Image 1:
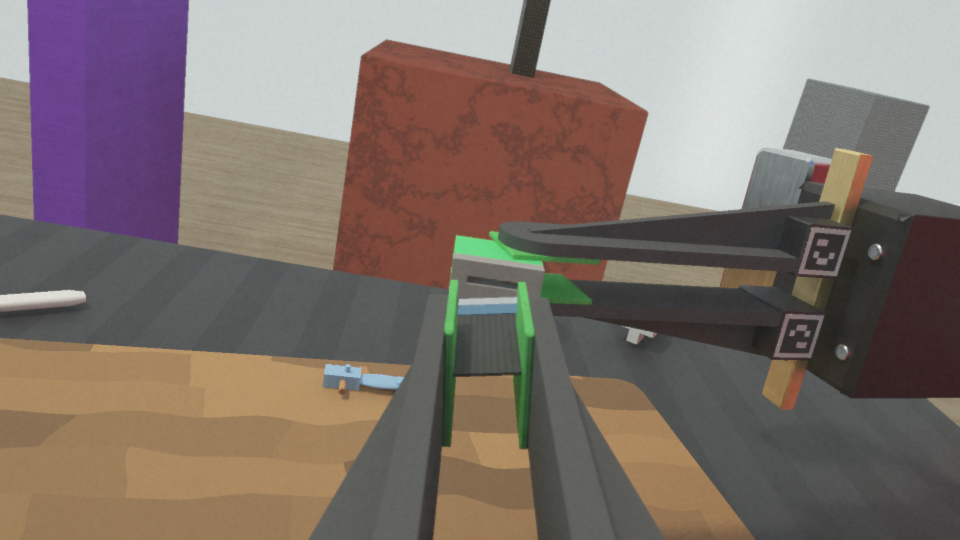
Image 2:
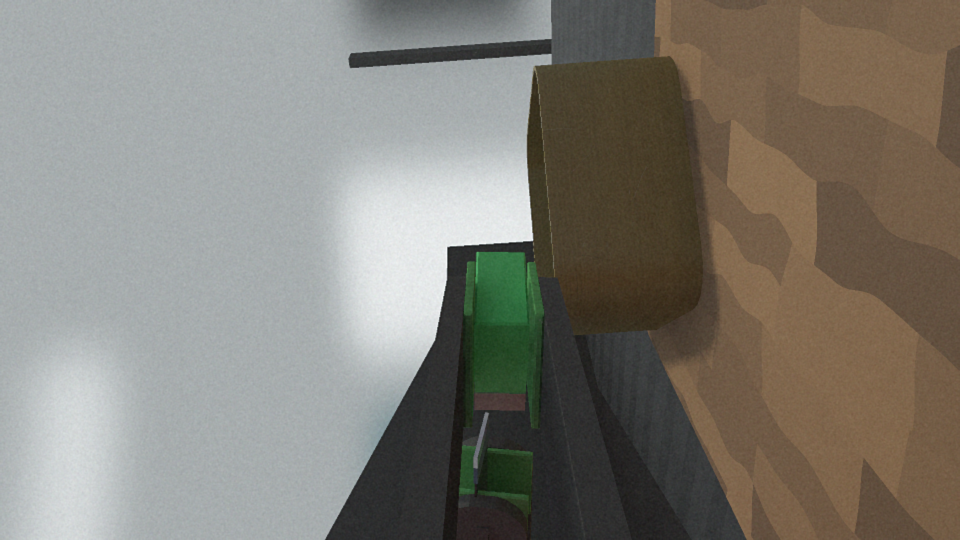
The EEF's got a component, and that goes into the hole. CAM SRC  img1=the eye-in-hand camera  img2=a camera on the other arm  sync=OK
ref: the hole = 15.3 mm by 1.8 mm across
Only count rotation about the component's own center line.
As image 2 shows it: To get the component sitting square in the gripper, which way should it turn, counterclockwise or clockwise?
counterclockwise
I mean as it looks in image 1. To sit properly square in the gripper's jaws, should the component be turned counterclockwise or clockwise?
clockwise
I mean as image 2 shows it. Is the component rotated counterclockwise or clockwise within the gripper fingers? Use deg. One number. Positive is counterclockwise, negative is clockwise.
-4
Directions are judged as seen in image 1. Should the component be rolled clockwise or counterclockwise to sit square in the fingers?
clockwise
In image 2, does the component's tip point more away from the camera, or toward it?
toward
